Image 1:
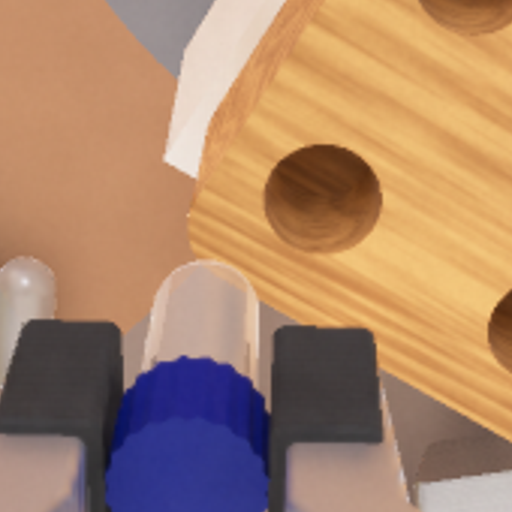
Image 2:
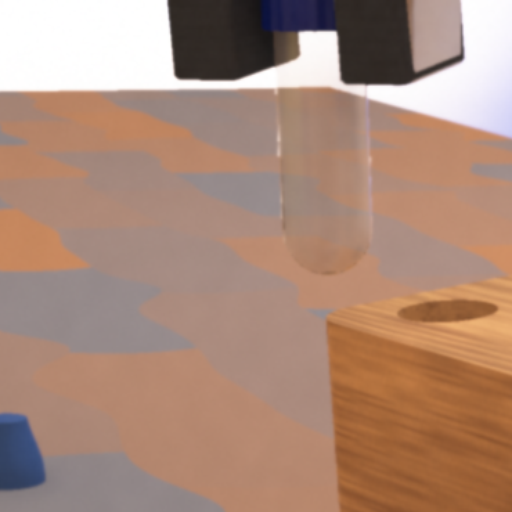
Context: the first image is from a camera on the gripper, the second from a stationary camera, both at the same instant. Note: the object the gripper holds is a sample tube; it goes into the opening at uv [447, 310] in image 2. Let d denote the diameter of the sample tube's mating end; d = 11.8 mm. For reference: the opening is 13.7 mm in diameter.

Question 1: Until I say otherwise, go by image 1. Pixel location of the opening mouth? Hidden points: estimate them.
x=322, y=200
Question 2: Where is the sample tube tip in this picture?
x=208, y=293
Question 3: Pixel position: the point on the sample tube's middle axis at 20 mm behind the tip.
x=200, y=369
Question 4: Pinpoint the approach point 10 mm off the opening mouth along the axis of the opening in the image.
x=322, y=233
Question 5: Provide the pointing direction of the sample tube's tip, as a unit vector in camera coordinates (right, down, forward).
[-0.04, -0.45, 0.89]
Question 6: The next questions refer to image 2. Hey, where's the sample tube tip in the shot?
x=329, y=273
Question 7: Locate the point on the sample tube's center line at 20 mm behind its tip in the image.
x=323, y=122
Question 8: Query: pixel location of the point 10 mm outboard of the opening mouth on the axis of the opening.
x=443, y=238
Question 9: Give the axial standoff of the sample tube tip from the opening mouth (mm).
6.6
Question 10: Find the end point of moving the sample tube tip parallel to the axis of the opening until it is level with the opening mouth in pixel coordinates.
x=332, y=321
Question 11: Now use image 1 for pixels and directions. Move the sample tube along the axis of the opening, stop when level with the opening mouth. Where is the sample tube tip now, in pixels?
x=212, y=270
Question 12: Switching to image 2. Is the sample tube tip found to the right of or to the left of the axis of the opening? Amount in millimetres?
15.5 mm left
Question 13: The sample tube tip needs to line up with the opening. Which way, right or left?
Right
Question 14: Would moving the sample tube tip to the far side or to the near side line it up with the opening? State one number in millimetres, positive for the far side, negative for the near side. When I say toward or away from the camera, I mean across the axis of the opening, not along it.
2.3
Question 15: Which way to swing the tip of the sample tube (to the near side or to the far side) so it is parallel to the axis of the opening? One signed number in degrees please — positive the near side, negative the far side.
-1
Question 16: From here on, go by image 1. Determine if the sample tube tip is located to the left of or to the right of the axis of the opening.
Left
